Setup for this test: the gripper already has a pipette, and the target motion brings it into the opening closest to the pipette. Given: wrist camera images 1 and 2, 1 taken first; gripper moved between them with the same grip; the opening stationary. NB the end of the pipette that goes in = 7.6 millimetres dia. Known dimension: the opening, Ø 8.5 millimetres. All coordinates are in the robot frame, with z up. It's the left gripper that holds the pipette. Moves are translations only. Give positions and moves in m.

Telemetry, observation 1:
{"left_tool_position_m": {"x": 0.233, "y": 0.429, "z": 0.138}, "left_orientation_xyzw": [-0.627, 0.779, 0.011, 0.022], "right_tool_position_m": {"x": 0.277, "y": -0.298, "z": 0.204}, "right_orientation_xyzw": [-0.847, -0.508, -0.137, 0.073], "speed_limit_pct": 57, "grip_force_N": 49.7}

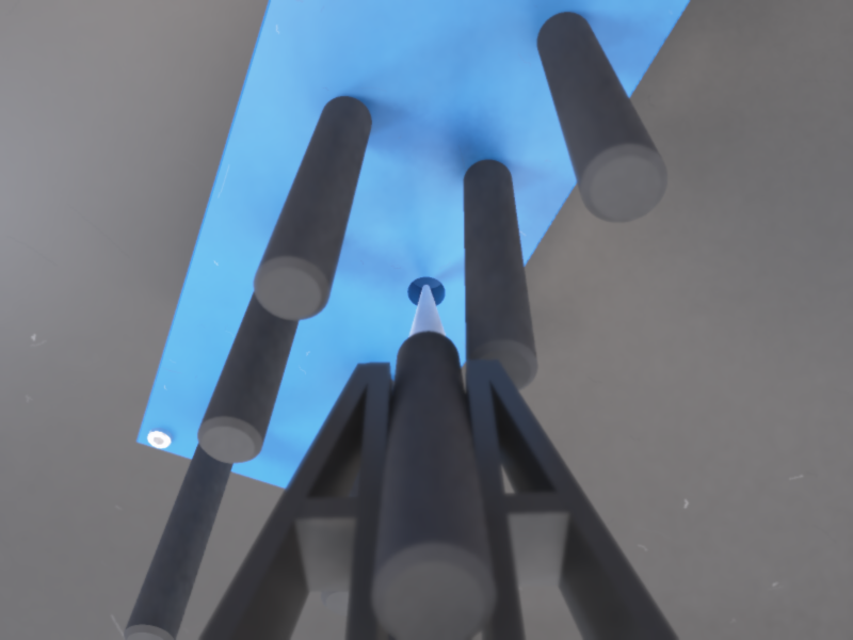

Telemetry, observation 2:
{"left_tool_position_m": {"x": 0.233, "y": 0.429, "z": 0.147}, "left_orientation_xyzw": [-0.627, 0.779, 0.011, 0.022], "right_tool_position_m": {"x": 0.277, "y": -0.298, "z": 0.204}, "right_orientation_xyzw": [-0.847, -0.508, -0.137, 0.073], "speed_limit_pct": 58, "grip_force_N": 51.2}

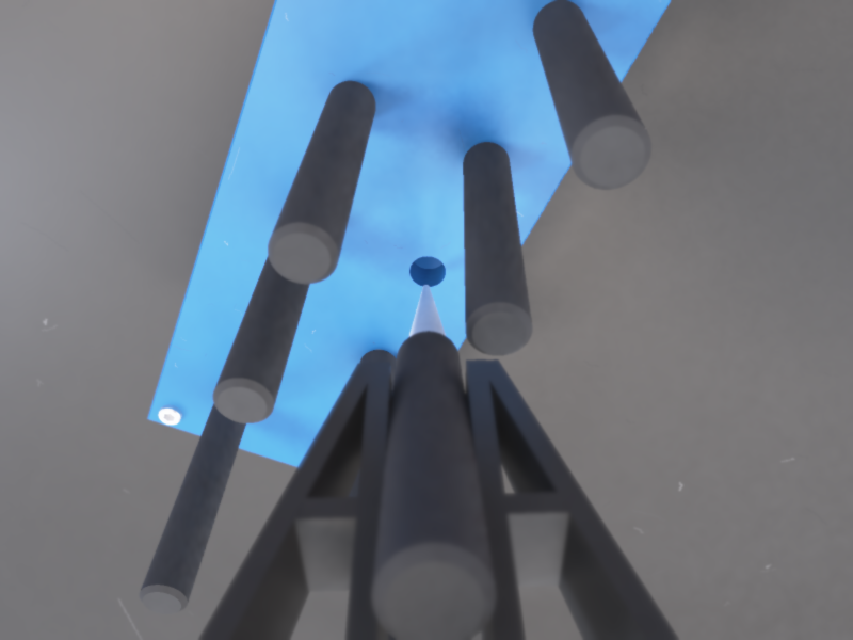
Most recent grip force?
51.2 N
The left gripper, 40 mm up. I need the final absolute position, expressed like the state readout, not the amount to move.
{"x": 0.233, "y": 0.429, "z": 0.187}
